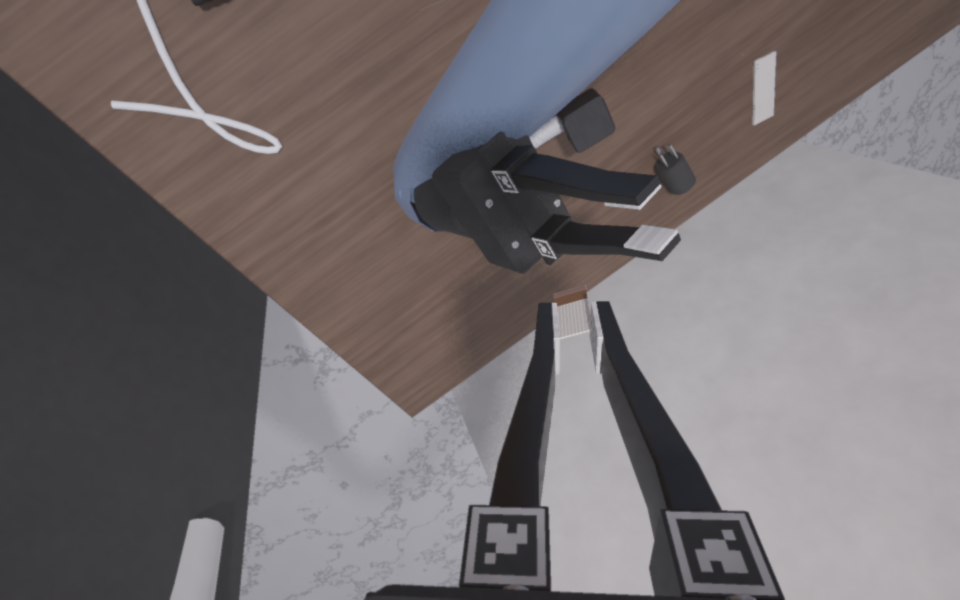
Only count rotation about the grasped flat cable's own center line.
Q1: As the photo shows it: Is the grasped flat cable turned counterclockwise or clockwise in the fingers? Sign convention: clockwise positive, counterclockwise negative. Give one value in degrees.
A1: -18
